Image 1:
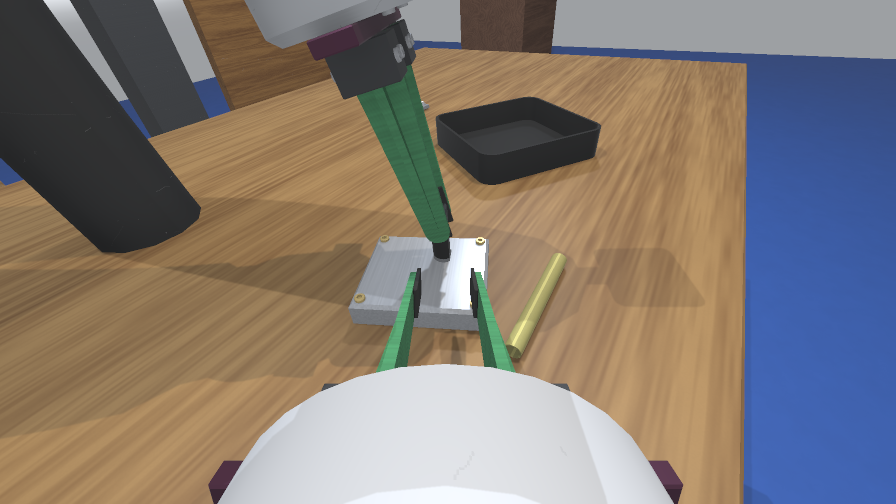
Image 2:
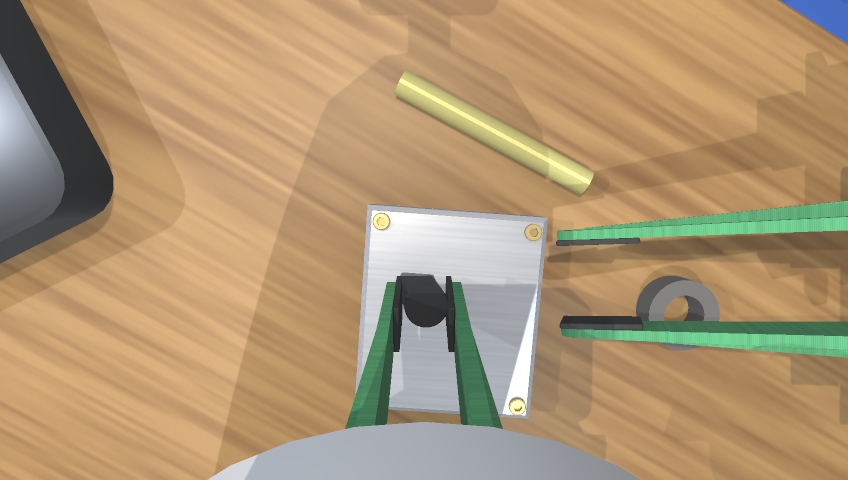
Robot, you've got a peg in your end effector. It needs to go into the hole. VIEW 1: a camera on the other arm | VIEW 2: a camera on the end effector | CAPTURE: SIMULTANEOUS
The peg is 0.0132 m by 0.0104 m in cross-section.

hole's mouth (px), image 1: (444, 255)
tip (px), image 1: (443, 252)
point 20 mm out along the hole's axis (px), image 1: (442, 229)
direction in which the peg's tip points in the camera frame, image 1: [0.07, 0.73, 0.68]
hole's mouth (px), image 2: (416, 284)
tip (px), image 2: (416, 286)
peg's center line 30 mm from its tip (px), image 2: (425, 303)
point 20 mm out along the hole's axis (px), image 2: (417, 295)
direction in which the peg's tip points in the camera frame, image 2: [-0.10, -0.09, 0.99]
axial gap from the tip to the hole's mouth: 0.0024 m
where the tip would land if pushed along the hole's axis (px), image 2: (416, 285)
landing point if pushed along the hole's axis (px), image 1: (444, 255)
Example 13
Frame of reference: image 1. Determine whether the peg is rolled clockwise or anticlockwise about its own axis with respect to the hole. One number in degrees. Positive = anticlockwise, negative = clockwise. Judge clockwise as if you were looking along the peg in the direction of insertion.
4
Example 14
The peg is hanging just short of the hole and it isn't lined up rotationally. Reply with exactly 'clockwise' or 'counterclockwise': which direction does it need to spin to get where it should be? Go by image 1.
clockwise
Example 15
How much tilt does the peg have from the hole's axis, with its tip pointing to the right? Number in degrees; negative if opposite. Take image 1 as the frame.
0
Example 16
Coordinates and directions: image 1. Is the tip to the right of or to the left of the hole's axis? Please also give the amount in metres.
left, 0.0002 m
